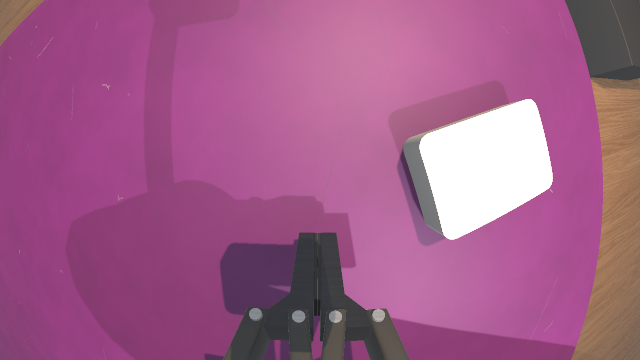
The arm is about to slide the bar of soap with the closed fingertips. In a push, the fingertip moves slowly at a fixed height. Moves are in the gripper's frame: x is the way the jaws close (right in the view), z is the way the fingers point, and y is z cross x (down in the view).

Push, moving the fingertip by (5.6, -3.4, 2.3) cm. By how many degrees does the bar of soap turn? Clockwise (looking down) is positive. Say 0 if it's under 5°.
12

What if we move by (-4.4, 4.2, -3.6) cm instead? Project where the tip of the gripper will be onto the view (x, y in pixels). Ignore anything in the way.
(234, 339)

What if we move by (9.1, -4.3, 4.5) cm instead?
(481, 125)
